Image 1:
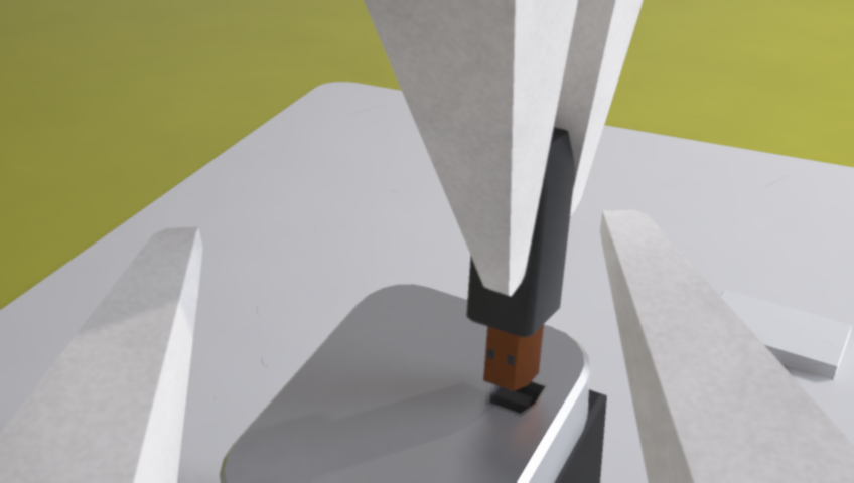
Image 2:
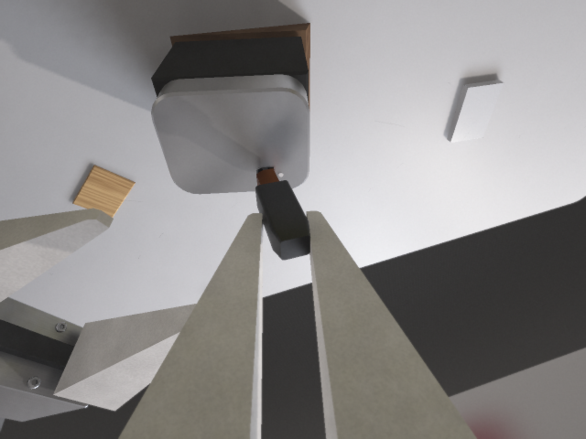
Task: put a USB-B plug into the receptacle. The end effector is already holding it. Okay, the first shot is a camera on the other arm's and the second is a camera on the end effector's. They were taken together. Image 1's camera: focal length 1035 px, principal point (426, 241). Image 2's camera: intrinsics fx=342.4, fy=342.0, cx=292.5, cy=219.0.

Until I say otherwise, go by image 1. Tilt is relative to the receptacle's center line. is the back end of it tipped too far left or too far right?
right
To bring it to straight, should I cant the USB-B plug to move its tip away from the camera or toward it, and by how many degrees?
Tip away from the camera, 14°
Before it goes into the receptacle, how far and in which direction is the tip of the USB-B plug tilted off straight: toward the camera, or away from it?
14° toward the camera
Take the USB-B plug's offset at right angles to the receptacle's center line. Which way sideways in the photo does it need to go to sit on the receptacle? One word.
right
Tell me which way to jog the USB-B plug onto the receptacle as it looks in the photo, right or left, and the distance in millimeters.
Right, 1.1 millimeters
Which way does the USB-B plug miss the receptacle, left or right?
left
